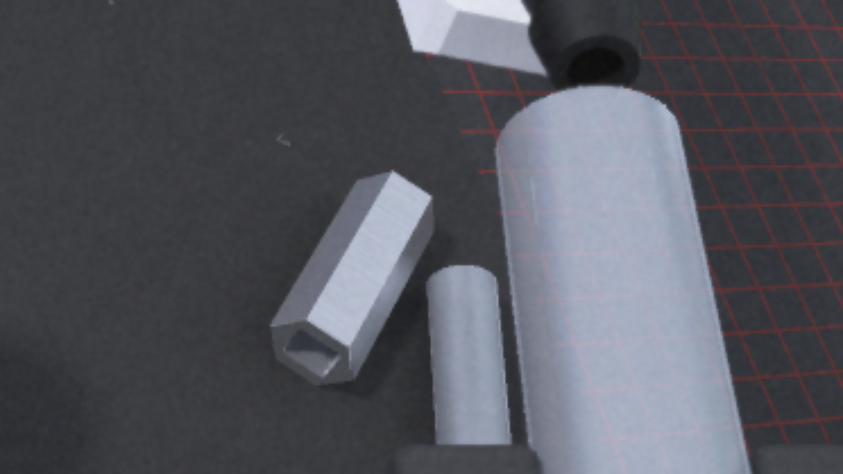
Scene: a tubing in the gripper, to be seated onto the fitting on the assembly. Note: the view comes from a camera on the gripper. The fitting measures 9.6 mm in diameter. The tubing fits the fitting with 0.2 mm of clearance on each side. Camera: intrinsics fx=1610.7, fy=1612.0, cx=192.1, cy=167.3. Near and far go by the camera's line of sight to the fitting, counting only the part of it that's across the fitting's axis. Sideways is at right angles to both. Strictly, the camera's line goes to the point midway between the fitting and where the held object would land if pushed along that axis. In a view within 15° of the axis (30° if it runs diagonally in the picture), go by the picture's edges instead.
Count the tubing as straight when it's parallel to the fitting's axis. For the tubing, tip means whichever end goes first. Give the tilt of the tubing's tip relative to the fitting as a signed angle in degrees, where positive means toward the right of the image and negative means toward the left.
+4°
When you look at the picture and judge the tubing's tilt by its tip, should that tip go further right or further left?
The tip should go further left.
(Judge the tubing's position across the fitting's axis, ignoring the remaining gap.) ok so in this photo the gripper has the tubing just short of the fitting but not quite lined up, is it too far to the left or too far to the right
too far to the left
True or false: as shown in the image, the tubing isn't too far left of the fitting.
False
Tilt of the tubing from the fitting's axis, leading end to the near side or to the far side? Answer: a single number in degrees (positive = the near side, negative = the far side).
7
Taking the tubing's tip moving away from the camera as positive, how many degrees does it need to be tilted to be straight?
7°
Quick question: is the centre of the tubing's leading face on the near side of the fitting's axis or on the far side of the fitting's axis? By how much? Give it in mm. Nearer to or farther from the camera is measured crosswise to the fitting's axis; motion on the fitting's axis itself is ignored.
far side, 0.1 mm
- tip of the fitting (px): [595, 69]
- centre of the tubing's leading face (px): [586, 142]
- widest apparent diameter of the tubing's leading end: 185 px
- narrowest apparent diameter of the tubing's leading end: 111 px
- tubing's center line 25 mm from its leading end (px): [629, 413]
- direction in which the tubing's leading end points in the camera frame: [0.03, -0.79, 0.62]
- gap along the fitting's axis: 8.1 mm
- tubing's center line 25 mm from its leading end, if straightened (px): [648, 388]
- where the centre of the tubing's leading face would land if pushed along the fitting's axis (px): [569, 76]
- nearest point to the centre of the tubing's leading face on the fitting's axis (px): [613, 135]
